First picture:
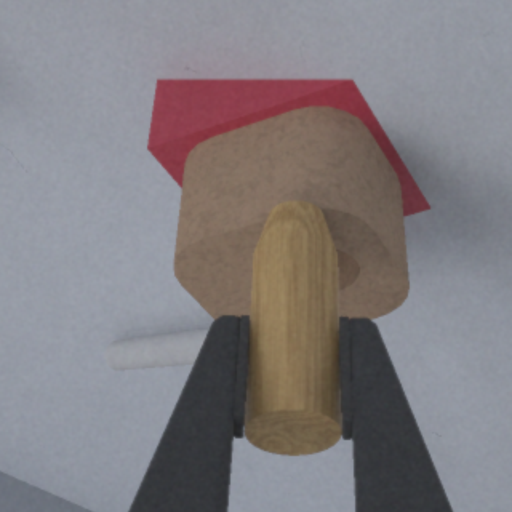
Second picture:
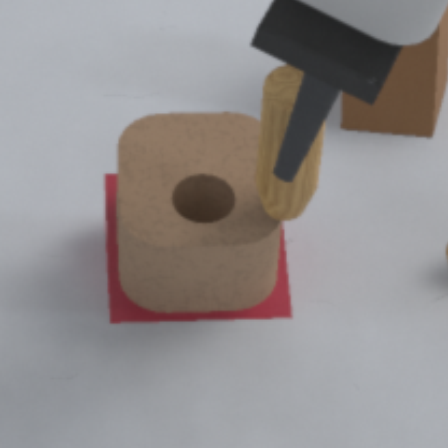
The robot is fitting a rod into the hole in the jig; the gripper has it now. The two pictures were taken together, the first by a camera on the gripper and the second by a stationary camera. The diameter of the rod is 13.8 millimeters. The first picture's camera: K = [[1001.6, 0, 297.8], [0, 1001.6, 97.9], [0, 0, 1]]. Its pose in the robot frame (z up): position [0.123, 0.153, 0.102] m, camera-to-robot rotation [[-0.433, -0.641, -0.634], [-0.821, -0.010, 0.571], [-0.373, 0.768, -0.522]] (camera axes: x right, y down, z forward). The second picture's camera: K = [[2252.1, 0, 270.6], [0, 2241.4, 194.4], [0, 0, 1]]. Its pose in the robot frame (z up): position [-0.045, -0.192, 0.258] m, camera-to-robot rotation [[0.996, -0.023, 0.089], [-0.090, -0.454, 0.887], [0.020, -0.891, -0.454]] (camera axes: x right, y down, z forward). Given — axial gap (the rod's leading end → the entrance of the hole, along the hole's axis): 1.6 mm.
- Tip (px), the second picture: [284, 204]
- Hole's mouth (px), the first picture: [321, 271]
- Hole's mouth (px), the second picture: [203, 198]
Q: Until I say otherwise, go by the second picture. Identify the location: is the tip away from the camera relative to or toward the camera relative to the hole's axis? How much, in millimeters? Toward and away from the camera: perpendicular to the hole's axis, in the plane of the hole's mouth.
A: 1.3 mm toward
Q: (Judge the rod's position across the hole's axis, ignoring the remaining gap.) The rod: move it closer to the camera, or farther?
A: Farther
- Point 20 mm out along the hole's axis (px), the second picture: [206, 140]
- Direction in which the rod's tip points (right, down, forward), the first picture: [0.01, -0.70, 0.71]
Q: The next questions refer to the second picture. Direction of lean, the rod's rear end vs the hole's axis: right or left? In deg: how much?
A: 0 deg
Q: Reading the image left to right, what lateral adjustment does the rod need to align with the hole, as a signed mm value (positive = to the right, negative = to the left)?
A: -18.0 mm
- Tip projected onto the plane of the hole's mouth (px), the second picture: [283, 208]
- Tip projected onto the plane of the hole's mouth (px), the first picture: [296, 210]
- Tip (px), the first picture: [296, 218]
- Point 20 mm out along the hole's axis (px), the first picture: [322, 368]
